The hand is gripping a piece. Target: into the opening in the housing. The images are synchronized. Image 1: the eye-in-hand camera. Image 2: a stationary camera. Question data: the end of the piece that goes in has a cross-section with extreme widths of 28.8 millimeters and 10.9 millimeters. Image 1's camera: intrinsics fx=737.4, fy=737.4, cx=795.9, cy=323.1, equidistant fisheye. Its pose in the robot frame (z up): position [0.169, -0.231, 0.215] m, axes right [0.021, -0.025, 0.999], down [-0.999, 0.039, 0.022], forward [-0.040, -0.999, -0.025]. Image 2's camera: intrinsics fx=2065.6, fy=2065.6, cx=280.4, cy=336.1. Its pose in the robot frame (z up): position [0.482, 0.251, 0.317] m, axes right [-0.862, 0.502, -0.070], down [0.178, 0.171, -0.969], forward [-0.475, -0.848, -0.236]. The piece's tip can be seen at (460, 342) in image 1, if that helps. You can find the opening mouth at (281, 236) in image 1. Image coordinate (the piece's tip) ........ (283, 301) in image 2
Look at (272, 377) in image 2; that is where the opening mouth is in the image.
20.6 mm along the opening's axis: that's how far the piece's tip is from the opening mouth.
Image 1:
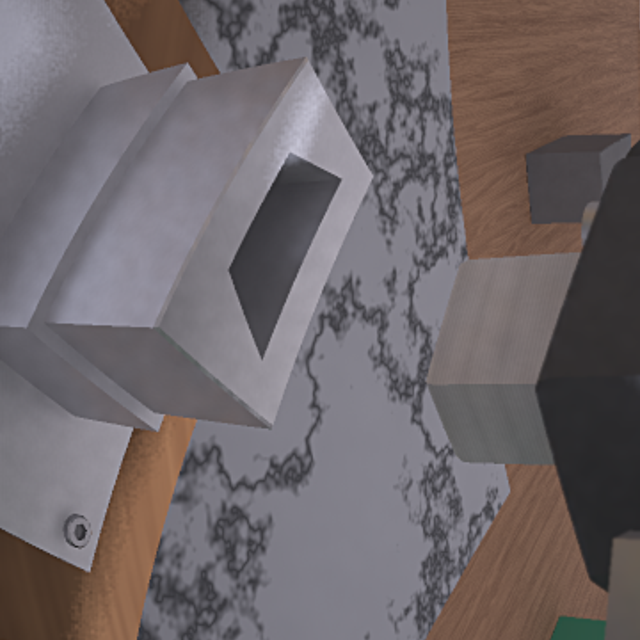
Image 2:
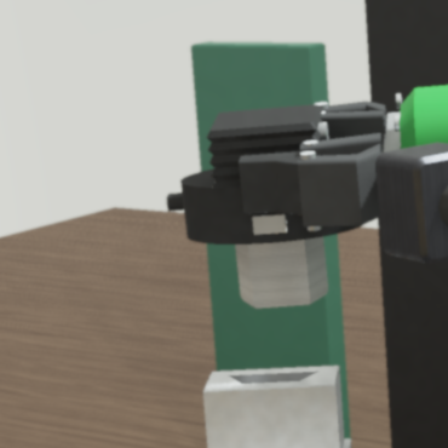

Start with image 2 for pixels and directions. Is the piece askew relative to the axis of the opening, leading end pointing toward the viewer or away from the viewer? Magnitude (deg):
4° away
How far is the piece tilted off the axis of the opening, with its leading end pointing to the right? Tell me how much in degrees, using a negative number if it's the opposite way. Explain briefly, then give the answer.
Leading end at (283, 301)
50 mm back along its center line: (268, 151)
If it were straight, that would be at (272, 148)
The difference has a component of 4.7 px to the left
At about 3.15 px/mm, that's 4.7 / 3.15 = 1.5 mm
Its rear end leans asin(1.5 / 50) = 2° that way, so its leading end points to the right
=> 2
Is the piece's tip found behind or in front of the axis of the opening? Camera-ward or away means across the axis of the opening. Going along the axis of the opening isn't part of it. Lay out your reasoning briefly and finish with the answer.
Image 2: leading end at (283, 301), opening at (272, 377)
Image 1: leading end at (460, 342), opening at (281, 236)
Let g be the gap along the axis, d the offset away from image 2's camera, and s the offset to the right in image 2
s ≈ 5.5 mm
In image 2 it looks 24.4 mm out along the axis: 0.97 g + 0.26 d = 24.4
In image 1 it looks 14.4 mm across the axis (down is positive): 0.56 d + 0.83 s = 14.4
Solving: g = 20.4 mm, d = 17.6 mm
=> Behind
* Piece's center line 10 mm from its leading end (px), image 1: (528, 340)
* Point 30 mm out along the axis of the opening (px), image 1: (484, 229)
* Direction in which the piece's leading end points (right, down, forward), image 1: [-1.00, 0.03, 0.07]
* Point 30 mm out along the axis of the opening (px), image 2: (265, 286)
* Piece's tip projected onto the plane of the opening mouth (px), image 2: (288, 363)
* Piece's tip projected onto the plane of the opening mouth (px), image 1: (336, 337)
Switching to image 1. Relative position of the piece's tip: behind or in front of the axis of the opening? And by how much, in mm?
12.7 mm behind
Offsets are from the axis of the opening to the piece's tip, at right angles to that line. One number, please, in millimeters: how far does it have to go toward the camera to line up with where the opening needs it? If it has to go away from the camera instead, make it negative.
+12.7 mm
